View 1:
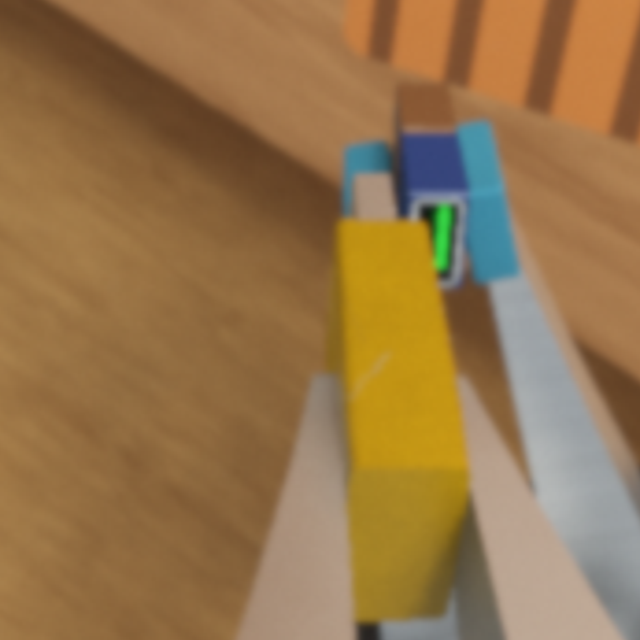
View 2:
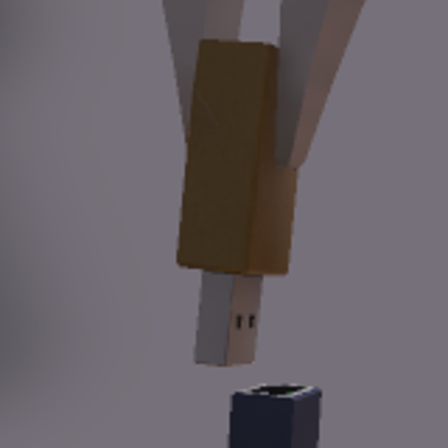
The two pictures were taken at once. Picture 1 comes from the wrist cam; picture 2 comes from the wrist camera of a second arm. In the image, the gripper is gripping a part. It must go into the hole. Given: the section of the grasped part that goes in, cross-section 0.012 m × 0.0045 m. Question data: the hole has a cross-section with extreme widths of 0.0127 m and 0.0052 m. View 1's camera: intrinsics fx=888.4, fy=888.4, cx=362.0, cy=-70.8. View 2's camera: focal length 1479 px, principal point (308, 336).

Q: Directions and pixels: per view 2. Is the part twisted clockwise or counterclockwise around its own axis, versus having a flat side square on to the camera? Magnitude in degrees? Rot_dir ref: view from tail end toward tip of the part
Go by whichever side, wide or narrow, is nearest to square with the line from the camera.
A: 18 degrees clockwise
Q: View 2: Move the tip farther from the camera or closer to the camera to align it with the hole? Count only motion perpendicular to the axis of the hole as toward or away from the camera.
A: Closer
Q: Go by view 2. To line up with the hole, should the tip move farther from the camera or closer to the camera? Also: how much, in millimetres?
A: 8.6 mm closer
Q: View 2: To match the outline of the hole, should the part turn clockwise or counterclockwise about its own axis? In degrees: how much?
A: 3 degrees counterclockwise
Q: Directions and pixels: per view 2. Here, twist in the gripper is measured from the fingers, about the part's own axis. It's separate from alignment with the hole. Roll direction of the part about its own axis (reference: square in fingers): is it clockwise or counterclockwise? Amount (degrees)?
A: 0 degrees
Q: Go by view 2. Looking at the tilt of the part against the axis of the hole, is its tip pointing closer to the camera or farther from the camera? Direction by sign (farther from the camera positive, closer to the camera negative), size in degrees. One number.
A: 0
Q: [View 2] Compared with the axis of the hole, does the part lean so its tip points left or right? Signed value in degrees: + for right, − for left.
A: -2
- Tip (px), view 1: (367, 212)
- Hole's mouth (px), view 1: (436, 242)
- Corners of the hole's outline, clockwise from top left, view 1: (418, 202), (459, 203), (452, 281), (413, 281)
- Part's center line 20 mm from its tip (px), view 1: (380, 343)
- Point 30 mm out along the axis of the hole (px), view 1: (467, 462)
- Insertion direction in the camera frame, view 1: [-0.03, -0.38, 0.93]
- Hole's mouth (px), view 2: (278, 390)
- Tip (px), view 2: (224, 363)
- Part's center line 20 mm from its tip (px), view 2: (239, 210)
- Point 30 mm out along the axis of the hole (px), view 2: (293, 149)
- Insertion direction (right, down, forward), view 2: [-0.06, 1.00, 0.06]
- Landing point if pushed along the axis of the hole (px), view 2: (223, 380)
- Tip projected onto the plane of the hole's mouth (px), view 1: (367, 200)
